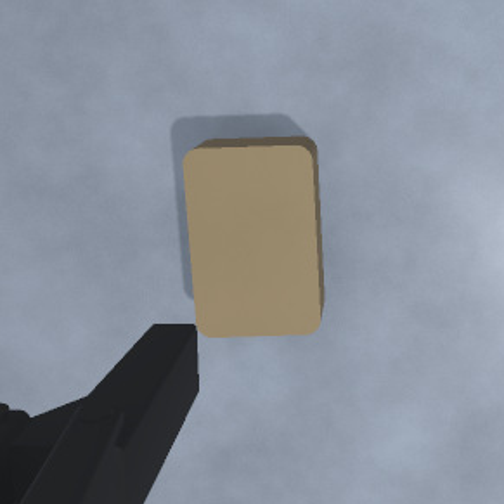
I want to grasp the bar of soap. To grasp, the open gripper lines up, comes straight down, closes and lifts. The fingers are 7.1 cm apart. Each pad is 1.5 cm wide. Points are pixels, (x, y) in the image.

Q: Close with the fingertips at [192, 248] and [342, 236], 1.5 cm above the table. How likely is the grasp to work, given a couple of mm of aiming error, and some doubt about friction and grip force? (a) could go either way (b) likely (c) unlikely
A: a
